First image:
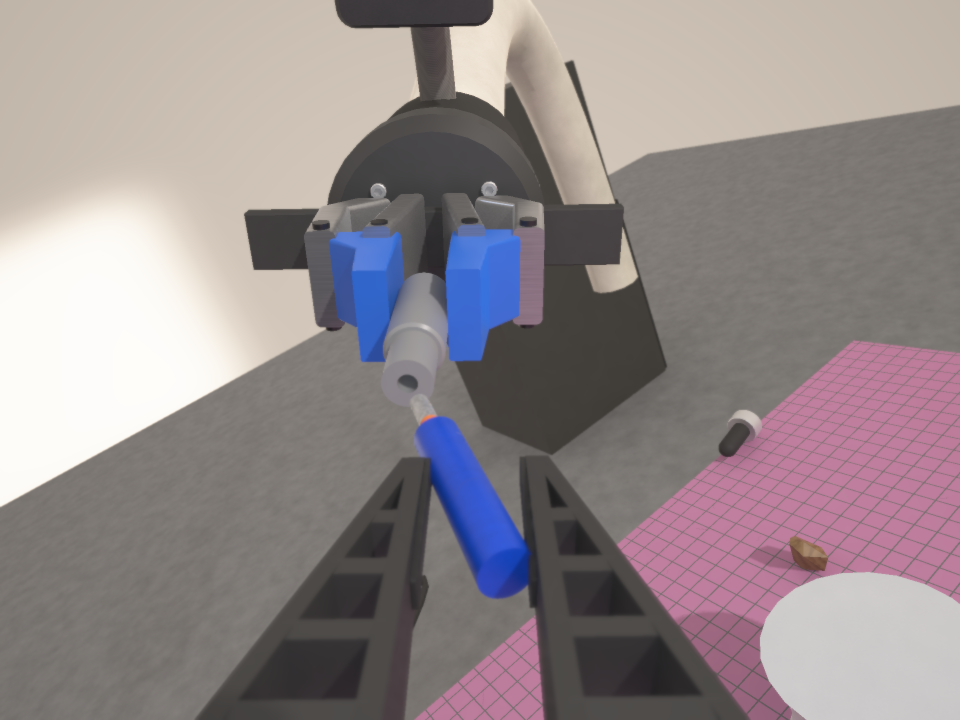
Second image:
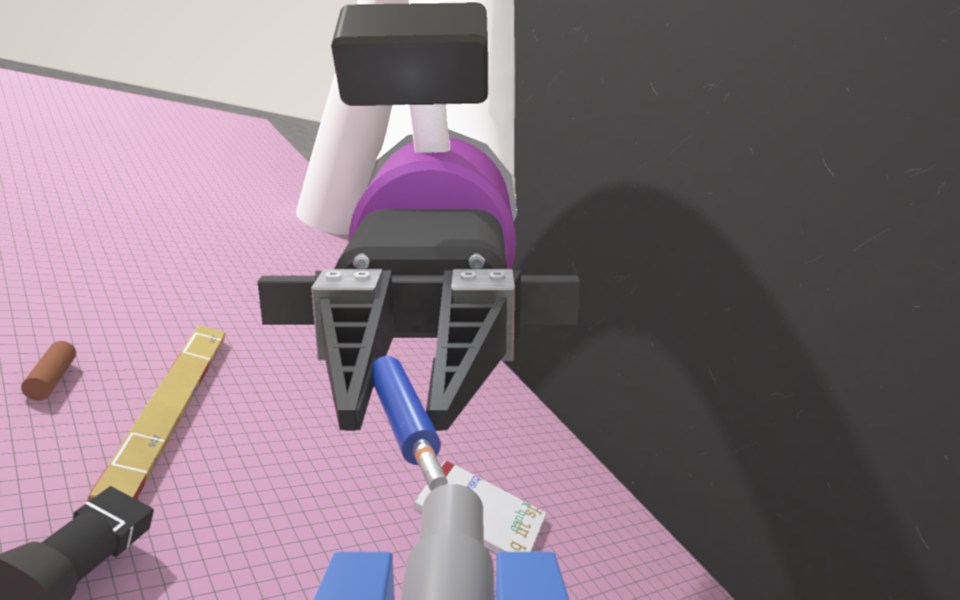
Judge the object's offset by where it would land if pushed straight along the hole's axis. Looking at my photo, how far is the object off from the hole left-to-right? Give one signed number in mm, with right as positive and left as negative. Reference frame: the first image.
+2.7 mm
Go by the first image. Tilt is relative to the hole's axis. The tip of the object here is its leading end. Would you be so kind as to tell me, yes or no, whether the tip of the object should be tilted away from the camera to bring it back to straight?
No
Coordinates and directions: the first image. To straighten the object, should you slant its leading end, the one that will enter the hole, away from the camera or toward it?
toward
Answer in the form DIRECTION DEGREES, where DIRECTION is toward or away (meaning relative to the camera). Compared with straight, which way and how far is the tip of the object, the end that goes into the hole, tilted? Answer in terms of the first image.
away 5
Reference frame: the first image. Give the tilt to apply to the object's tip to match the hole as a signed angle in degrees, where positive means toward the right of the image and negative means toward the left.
+18°
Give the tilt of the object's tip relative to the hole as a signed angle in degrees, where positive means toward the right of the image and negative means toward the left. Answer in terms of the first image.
-18°
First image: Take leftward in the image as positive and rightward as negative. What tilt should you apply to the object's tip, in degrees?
-18°
